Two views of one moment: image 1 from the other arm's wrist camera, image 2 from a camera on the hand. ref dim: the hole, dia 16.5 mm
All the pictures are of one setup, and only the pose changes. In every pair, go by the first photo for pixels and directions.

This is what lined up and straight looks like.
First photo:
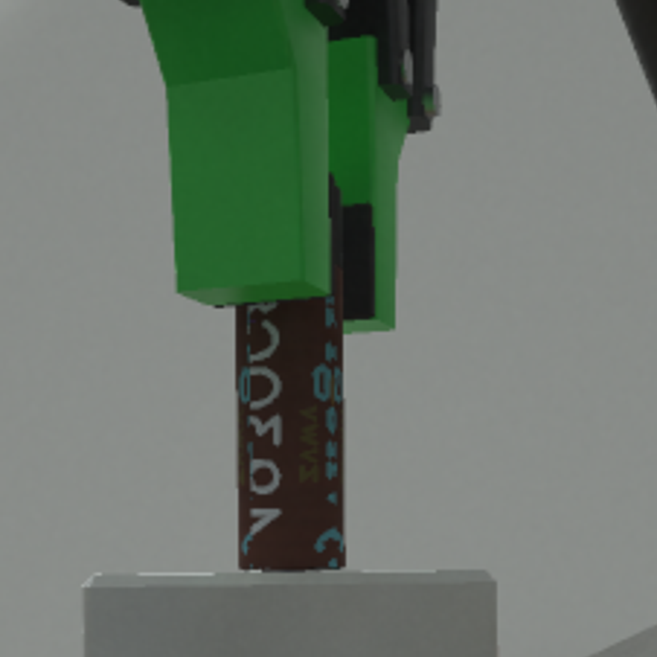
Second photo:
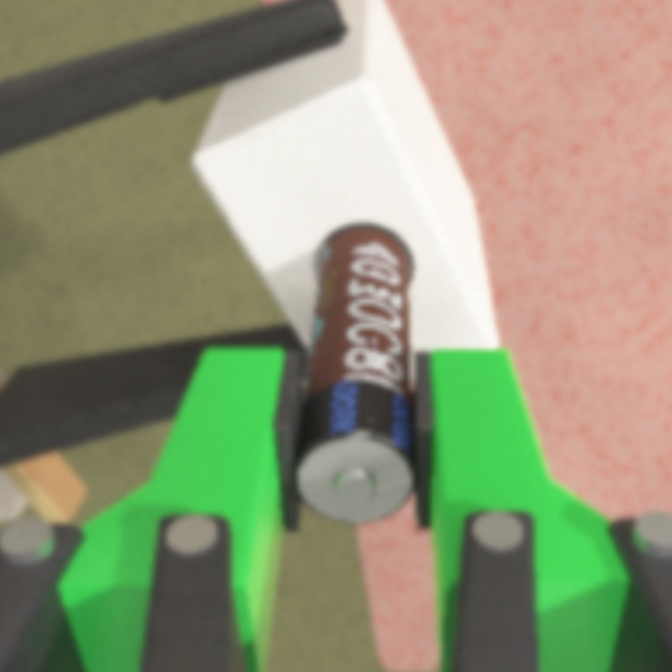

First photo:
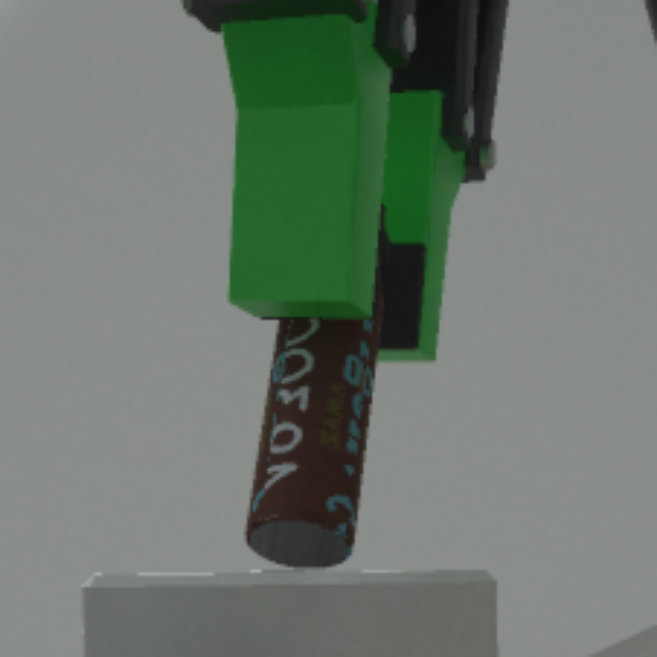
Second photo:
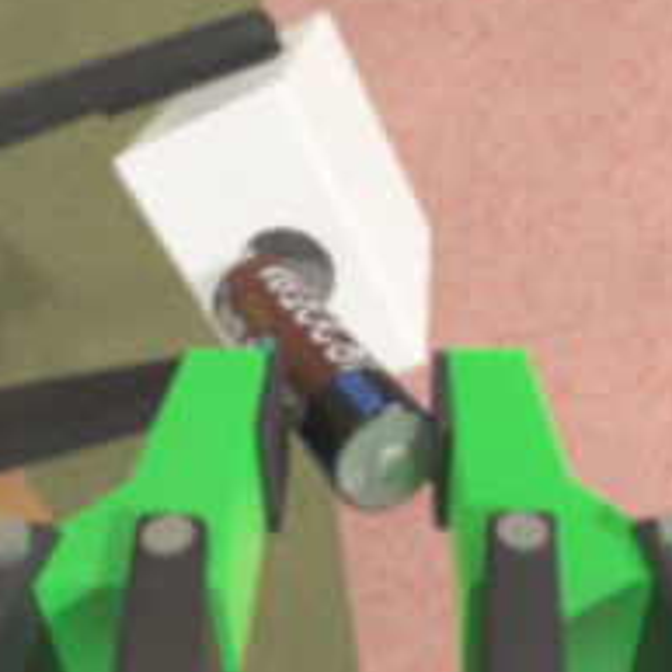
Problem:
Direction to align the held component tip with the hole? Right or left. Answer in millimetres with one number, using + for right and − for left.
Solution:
-0.9
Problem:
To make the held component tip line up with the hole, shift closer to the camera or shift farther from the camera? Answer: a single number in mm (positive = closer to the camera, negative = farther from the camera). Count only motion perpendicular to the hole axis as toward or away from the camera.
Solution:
-5.0
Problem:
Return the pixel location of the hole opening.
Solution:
(292, 571)

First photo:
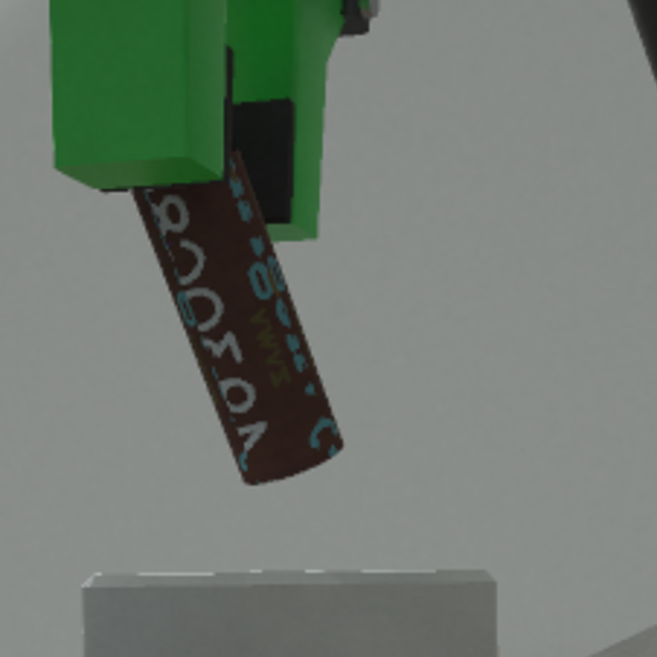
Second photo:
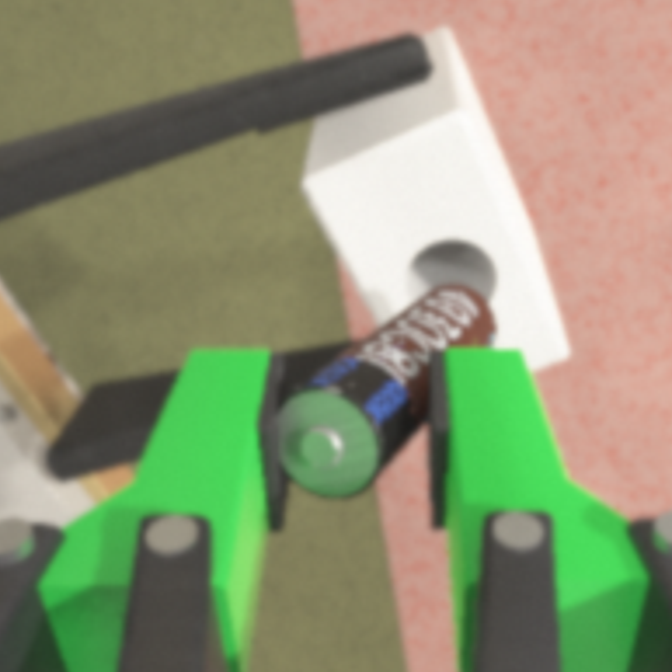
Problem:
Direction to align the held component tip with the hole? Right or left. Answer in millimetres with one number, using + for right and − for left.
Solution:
-0.5
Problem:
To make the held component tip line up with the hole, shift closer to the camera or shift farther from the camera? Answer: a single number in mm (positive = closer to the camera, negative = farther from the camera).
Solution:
-0.3
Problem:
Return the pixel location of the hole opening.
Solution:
(292, 571)

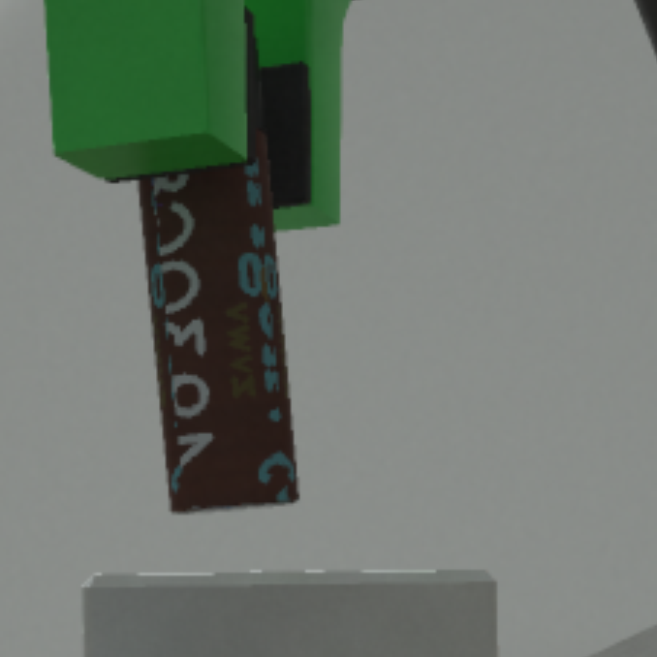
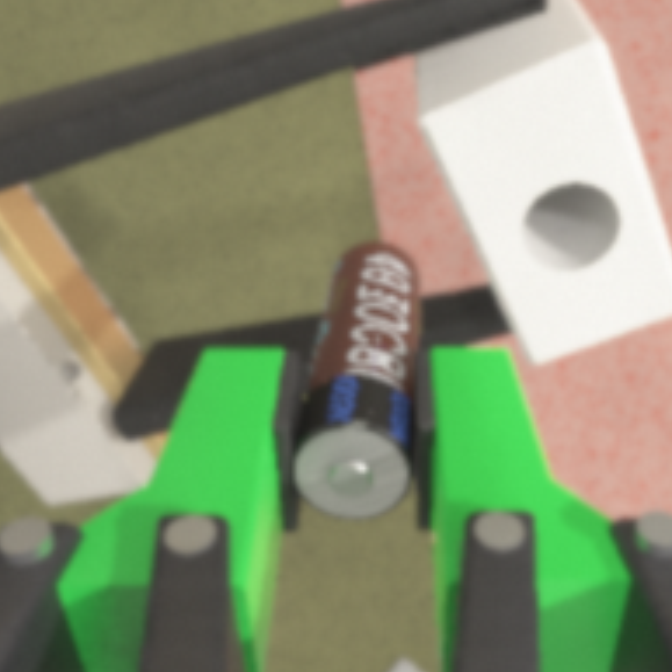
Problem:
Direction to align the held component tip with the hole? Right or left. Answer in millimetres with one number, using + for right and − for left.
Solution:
+6.8
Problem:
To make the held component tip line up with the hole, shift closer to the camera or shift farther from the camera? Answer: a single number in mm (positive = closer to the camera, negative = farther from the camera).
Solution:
-31.8
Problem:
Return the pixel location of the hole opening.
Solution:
(292, 571)

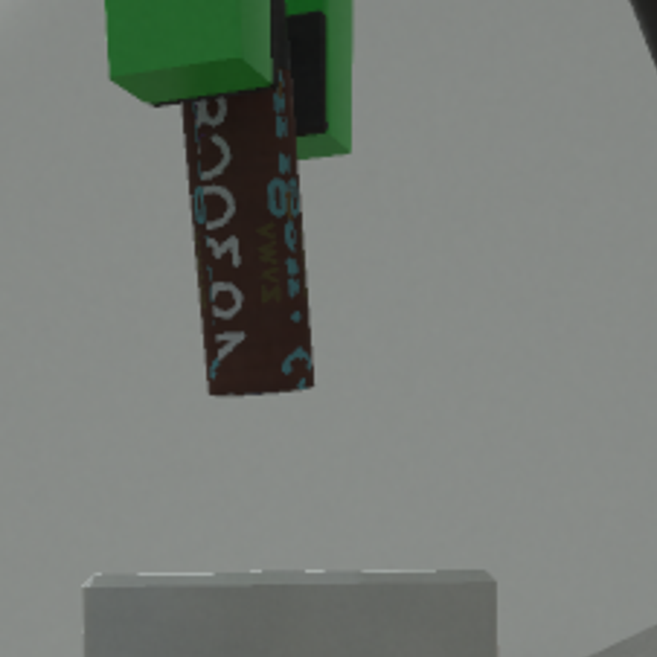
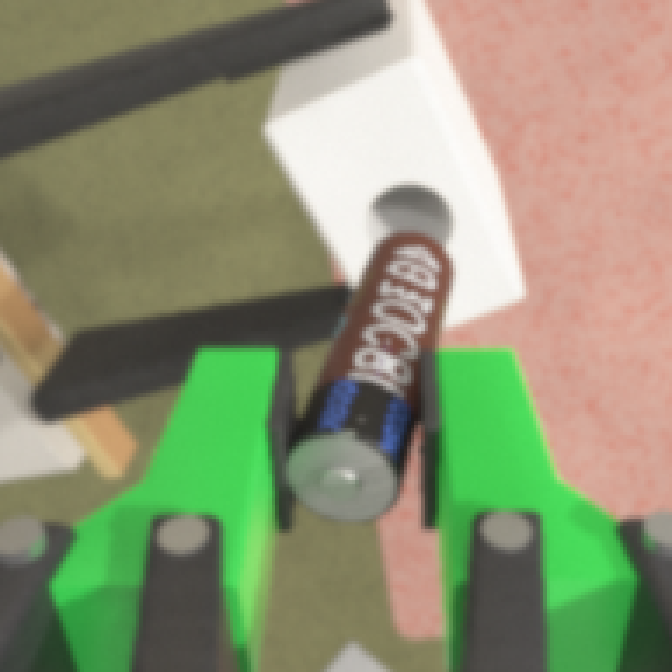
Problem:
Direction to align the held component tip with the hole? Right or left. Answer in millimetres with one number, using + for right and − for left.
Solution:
+3.7
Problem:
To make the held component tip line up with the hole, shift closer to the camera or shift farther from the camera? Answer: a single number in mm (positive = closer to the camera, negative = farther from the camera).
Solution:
+1.2
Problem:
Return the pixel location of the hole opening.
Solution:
(292, 571)

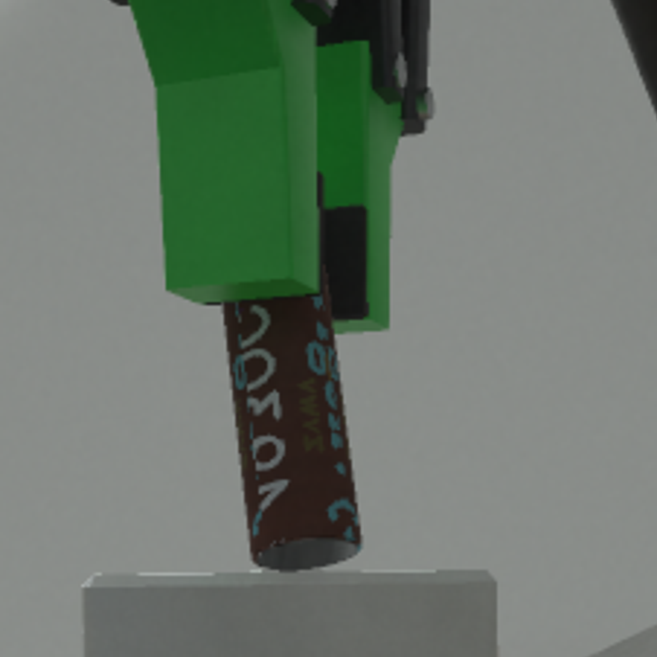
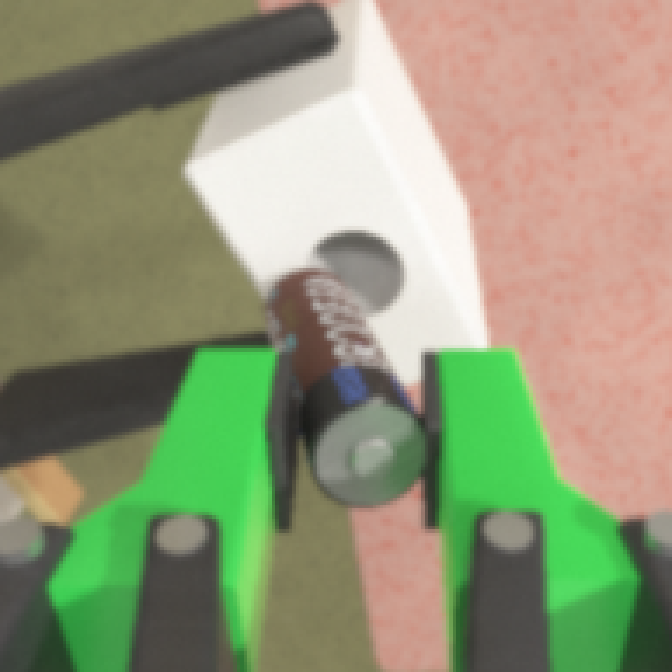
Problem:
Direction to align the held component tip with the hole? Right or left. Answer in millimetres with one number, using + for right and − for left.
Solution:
-2.0
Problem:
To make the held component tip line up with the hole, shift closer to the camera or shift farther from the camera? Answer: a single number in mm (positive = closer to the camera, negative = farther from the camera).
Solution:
-9.0
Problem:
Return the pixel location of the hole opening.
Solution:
(292, 571)
